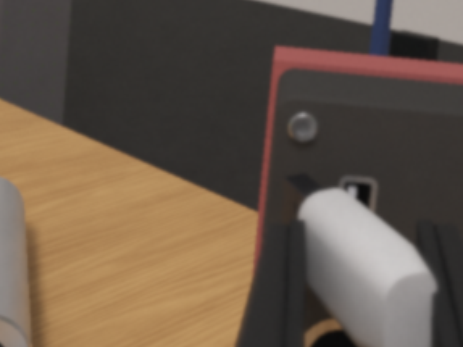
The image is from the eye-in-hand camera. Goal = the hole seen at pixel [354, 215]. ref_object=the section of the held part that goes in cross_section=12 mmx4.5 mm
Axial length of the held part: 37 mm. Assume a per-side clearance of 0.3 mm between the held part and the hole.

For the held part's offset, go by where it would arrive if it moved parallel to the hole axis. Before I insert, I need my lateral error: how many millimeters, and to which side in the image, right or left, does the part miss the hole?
11 mm, left
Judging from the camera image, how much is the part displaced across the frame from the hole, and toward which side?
11 mm toward the left
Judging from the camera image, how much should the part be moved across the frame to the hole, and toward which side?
11 mm toward the right
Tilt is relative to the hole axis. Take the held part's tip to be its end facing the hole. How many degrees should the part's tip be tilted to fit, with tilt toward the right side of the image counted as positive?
24.5°
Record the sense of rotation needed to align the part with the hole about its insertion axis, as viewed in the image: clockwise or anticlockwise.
clockwise
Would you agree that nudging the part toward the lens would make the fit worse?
Yes
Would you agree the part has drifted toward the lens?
Yes
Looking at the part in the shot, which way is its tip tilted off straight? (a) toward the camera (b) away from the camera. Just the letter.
a
